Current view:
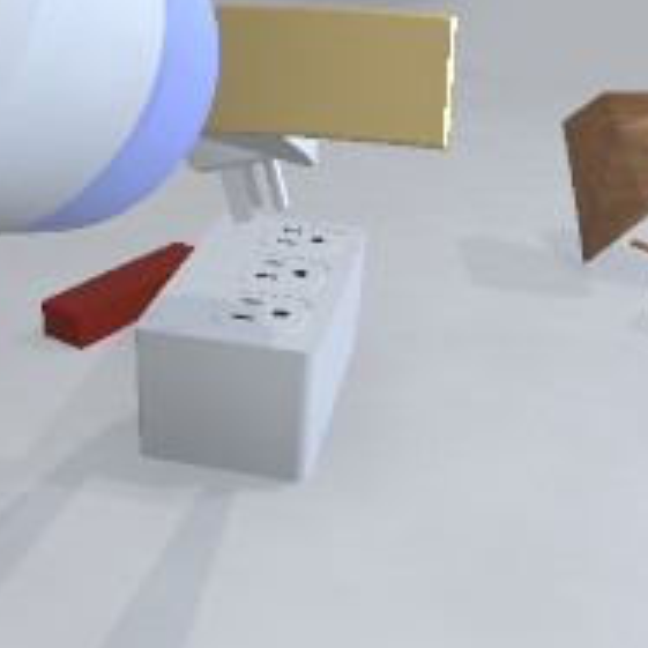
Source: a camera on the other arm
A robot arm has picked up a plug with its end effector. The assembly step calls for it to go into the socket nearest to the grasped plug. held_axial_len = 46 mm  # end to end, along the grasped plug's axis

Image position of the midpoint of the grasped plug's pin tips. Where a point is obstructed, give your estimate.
(265, 212)

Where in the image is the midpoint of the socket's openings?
(262, 311)

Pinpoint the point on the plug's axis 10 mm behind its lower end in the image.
(257, 181)

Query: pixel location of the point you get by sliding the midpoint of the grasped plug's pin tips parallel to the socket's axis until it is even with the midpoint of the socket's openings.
(261, 314)

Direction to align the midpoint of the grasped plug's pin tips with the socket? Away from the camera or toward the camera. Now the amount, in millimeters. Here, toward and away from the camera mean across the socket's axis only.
Unclear from this view: somewhere between 6.0 mm toward and 6.0 mm away. I'd look again from closer, or from another side.

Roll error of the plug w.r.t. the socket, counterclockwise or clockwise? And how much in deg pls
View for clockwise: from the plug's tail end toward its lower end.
Can't tell exactly from this view: somewhere between 4 degrees clockwise and 26 degrees counterclockwise. A closer look or another angle would help.

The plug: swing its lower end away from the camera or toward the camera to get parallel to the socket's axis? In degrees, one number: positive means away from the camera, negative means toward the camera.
3

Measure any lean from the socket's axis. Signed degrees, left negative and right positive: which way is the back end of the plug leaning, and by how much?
-16°
